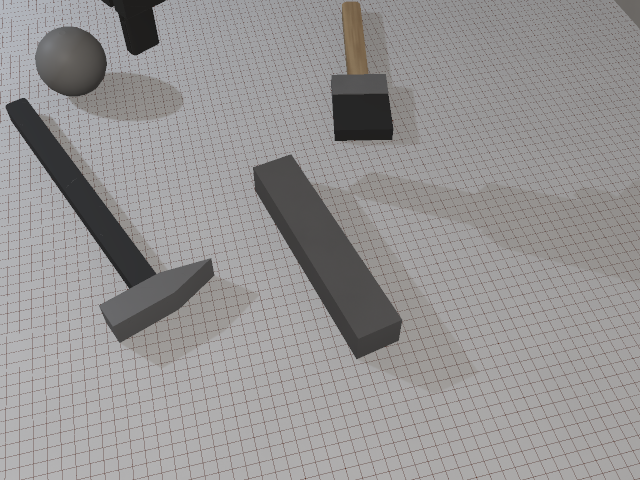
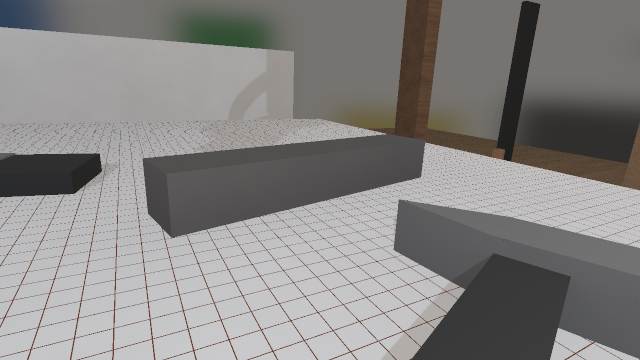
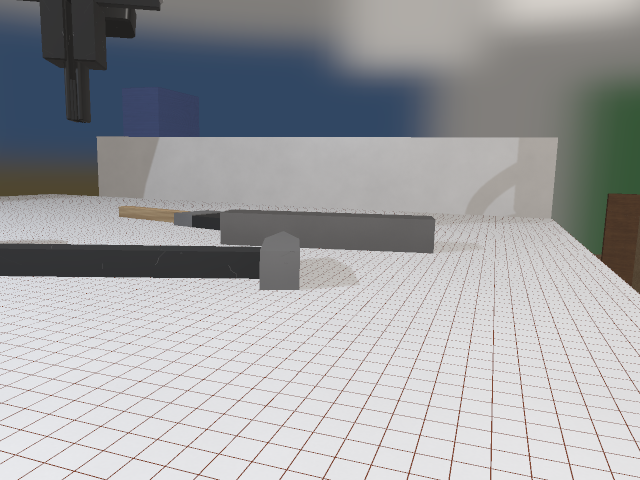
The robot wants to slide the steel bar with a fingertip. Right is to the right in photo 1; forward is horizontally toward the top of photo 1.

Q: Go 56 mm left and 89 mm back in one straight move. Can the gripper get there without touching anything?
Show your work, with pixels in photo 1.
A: Path of the gripper's tip: (143, 47) to (38, 128)
Height above the table: 92 mm to 92 mm
Nothing is in the way.
Answer: Yes
